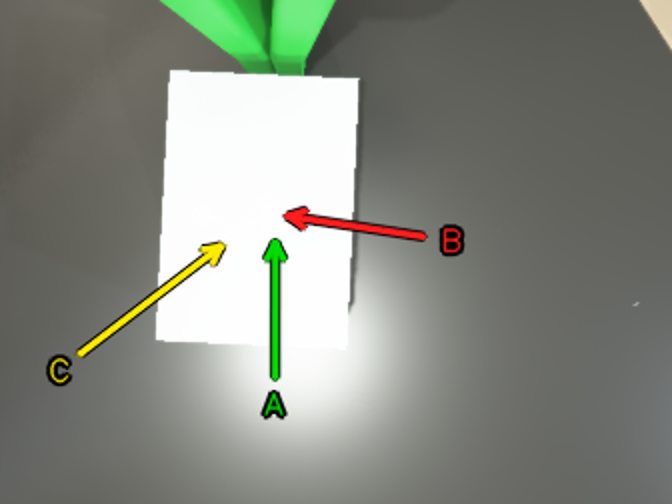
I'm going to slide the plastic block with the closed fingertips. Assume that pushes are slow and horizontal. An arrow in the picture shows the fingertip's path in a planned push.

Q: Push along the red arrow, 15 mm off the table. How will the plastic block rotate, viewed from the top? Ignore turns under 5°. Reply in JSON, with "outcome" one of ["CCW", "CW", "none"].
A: {"outcome": "none"}

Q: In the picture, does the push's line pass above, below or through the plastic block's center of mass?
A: Through it

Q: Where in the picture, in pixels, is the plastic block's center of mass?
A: [267, 212]

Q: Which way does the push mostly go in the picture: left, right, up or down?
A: left

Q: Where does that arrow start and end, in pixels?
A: From [422, 236] to [288, 216]
